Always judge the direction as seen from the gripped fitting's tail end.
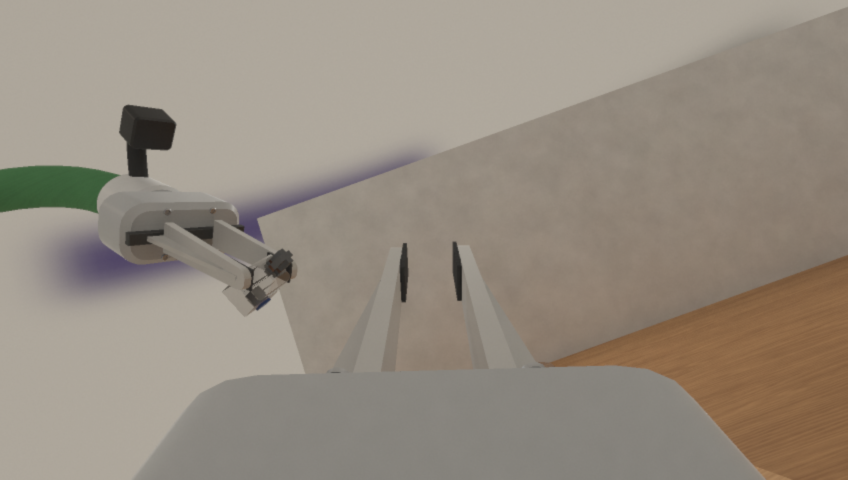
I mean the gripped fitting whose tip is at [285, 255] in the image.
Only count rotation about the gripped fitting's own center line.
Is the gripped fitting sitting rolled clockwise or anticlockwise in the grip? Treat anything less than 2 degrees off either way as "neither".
Clockwise
